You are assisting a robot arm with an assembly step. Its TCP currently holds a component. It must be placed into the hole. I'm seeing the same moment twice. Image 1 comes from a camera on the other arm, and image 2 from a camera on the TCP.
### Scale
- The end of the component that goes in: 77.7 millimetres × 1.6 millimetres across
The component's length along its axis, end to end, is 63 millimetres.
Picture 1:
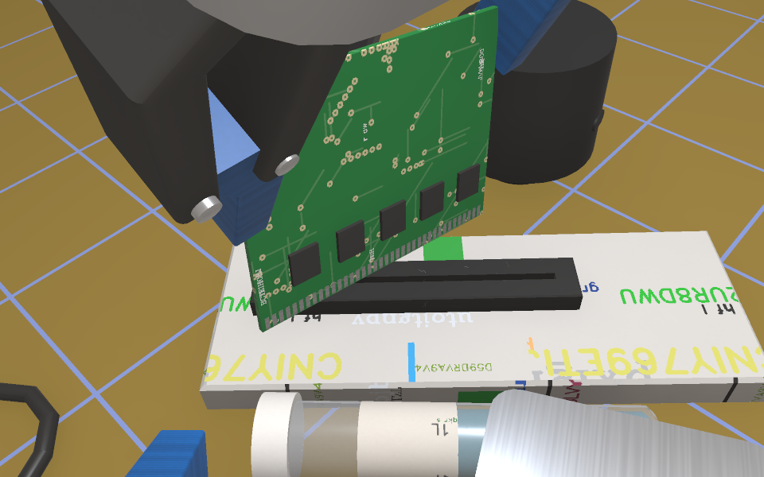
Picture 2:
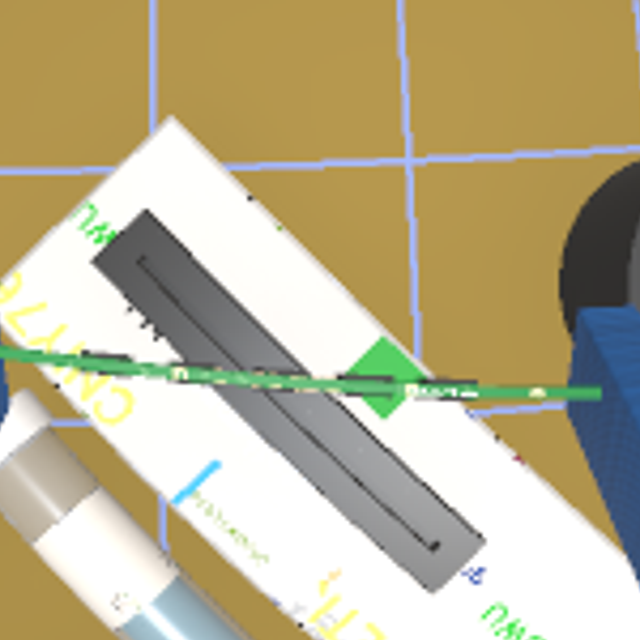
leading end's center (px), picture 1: [382, 265]
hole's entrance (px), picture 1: [414, 278]
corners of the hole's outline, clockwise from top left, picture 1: [279, 278], [550, 273], [552, 279], [278, 284]
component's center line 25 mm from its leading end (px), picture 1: [380, 188]
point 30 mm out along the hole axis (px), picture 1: [413, 198]
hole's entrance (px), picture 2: [288, 409]
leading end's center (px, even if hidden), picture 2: [254, 378]
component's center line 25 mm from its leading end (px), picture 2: [267, 379]
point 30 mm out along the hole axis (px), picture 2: [285, 435]
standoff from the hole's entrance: 5.2 mm
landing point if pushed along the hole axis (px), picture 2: [256, 375]
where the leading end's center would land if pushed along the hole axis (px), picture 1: [383, 278]
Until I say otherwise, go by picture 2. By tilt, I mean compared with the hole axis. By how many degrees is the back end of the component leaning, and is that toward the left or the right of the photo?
7°, toward the right.
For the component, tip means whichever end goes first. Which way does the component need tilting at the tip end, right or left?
Right
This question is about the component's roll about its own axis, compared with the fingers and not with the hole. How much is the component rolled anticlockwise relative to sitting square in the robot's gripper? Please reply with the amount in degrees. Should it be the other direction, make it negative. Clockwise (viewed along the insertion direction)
-4
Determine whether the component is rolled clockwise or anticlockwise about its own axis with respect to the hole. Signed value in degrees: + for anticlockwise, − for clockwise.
41
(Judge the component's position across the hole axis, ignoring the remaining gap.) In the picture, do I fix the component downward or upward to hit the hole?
Fix it downward in the picture.
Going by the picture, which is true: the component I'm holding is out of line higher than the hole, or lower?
higher
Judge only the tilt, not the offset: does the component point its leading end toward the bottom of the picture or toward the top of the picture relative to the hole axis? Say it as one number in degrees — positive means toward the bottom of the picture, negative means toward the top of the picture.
5
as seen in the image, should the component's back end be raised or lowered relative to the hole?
it should be lowered.
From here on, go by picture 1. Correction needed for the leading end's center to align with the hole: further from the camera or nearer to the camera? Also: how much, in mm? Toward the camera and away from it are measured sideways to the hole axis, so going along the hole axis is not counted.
0.5 mm nearer
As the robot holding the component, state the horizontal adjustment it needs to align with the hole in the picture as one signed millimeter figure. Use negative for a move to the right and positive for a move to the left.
-8.6 mm
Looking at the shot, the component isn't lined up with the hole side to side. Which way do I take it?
Right
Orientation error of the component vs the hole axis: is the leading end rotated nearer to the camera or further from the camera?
nearer
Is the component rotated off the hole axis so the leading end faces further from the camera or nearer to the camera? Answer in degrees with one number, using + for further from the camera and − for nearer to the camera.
-9
